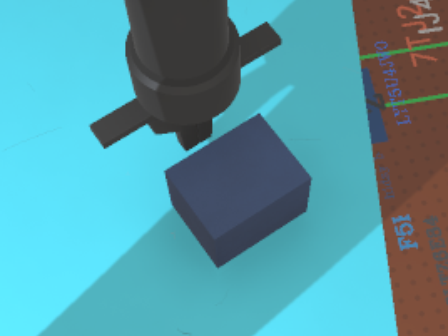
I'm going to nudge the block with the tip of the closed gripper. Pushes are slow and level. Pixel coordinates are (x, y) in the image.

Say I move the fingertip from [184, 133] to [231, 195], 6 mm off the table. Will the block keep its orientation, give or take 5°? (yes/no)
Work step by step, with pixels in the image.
In the image, it goes mostly down.
The center of mass is at [238, 191]. Projected to the push's height, it's at [238, 203].
The push's line passes through the center of mass.
Pushing down, through the center of mass, slides it with almost no turn.
Answer: yes
